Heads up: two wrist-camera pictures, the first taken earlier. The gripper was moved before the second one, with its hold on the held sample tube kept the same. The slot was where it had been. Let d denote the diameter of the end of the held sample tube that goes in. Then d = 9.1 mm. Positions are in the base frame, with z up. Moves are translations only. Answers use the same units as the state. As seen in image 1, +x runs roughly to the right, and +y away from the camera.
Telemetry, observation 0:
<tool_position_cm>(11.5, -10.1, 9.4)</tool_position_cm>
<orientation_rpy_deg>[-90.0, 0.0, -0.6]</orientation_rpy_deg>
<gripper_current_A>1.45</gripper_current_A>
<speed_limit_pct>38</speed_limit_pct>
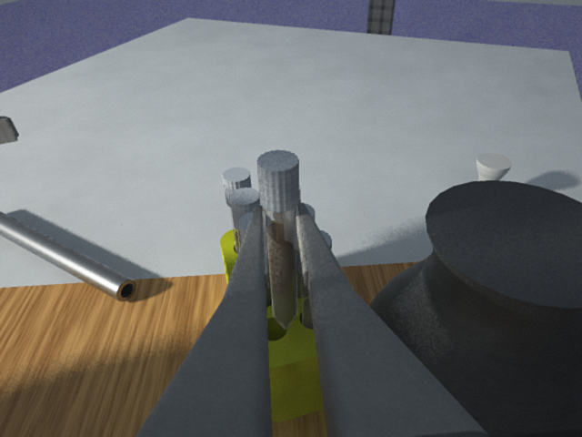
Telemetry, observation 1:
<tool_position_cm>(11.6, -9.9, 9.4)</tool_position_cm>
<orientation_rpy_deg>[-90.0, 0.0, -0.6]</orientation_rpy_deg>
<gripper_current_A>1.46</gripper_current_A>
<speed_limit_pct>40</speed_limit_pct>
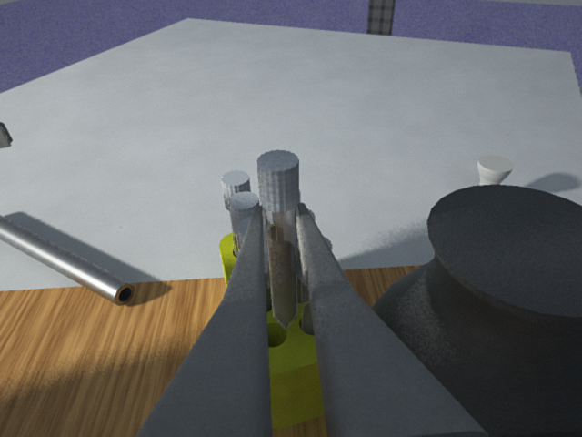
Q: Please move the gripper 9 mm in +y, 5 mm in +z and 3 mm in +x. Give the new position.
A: (11.9, -9.0, 9.9)
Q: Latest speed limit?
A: 40%
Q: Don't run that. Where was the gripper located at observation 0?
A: (11.5, -10.1, 9.4)
